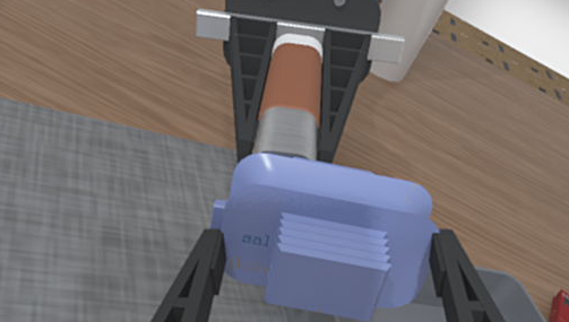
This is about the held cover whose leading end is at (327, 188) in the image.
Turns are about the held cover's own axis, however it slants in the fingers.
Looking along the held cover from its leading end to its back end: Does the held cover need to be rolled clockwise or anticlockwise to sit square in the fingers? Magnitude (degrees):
clockwise, 13°
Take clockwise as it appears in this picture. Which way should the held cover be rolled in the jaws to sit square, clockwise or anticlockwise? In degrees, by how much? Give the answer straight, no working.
anticlockwise, 13°
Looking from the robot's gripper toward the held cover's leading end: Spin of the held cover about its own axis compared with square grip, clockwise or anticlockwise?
clockwise
